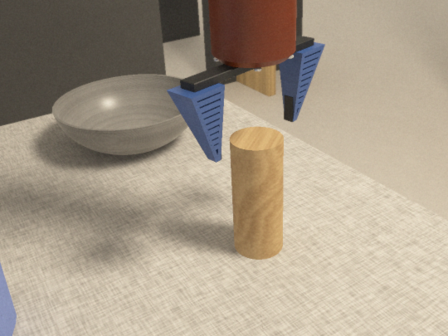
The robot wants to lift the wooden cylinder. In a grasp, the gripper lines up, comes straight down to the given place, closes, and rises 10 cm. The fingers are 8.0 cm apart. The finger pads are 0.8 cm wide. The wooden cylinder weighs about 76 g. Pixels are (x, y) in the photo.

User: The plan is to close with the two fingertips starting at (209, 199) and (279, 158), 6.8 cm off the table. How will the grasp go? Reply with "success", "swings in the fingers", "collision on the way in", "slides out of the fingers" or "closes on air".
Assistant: success
